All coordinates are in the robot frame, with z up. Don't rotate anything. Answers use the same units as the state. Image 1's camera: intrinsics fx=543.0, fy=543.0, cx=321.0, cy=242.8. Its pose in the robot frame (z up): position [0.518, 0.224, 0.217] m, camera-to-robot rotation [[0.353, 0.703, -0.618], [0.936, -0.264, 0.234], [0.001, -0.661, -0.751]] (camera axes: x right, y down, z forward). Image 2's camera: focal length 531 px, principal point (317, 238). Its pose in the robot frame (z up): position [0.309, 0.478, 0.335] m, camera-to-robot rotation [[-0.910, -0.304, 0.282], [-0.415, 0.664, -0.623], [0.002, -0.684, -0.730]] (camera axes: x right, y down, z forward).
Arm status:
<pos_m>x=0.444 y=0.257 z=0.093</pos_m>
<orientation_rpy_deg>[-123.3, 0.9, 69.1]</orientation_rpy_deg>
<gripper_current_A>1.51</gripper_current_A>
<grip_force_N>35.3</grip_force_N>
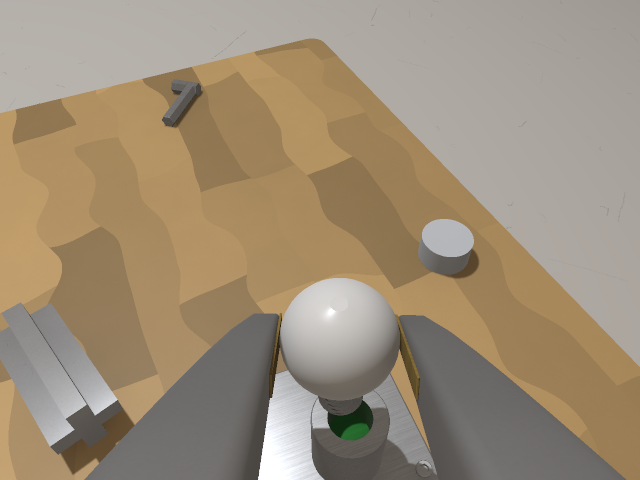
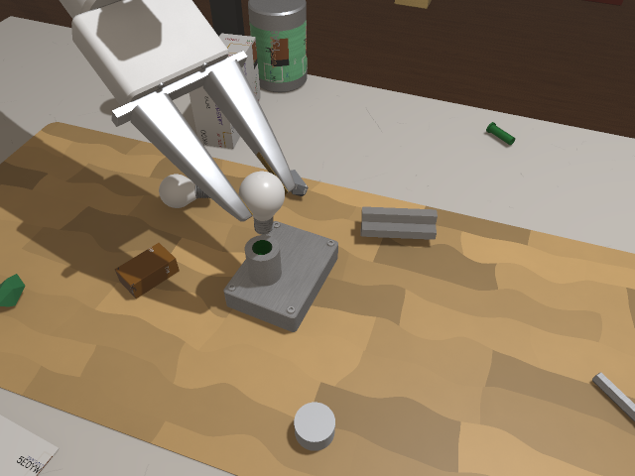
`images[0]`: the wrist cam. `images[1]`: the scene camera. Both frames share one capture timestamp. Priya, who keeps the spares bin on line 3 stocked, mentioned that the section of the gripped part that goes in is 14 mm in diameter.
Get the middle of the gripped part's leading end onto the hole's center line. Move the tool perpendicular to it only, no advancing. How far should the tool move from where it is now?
x=0.001 y=0.003 z=0.000
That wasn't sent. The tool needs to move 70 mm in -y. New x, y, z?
x=0.444 y=0.187 z=0.093
